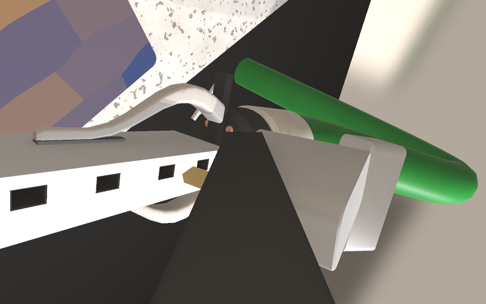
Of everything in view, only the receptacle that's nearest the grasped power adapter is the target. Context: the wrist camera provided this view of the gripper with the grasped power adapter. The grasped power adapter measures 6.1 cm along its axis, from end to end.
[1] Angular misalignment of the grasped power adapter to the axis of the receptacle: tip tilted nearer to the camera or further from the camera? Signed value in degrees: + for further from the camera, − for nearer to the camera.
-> -0.5
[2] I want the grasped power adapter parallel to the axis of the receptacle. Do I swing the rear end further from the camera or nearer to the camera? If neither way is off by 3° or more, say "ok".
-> ok
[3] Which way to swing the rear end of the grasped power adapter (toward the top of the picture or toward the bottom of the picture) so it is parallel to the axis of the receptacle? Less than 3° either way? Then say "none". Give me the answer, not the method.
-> down
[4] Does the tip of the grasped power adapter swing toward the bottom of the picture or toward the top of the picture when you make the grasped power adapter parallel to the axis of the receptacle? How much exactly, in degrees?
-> up, 3.9°
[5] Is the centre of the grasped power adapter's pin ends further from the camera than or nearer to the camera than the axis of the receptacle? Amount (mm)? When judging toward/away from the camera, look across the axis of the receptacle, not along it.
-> nearer, 2 mm
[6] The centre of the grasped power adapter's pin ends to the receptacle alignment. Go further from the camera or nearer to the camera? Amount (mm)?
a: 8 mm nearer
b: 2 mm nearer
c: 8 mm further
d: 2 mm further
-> d
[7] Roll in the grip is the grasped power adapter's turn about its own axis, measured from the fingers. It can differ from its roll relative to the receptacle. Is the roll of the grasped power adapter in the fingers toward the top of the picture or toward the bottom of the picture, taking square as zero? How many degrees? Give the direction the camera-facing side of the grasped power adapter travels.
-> down, 1.9°
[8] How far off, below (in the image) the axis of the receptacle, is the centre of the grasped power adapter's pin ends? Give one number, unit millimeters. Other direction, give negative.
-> -6
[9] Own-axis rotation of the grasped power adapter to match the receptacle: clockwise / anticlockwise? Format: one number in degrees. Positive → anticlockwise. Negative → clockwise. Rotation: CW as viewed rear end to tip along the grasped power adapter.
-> -21.2
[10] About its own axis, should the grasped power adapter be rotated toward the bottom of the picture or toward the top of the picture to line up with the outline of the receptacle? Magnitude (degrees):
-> up, 21.2°
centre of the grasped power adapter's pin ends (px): (205, 161)
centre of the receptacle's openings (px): (186, 168)
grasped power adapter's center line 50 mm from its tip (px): (320, 196)
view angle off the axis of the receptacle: 49.1°
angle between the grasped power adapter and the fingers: 57.6°
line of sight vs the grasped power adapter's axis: 52.9°
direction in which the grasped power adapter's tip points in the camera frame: [-0.84, -0.22, 0.49]
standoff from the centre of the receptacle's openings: 10 mm
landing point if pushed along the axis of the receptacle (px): (188, 154)
